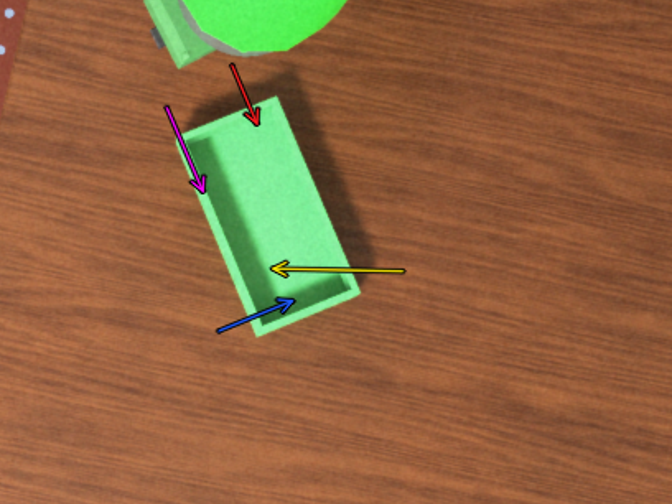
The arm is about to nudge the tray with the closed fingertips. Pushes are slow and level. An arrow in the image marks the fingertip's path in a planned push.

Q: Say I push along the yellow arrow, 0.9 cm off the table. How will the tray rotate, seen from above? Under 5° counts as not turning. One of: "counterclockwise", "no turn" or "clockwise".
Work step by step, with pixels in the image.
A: The push goes from (403, 271) to (273, 268).
In the image, it goes mostly left.
The center of mass is at (266, 218).
The push's line passes below the center of mass.
Pushing left, below the center of mass, turns it clockwise.
Answer: clockwise
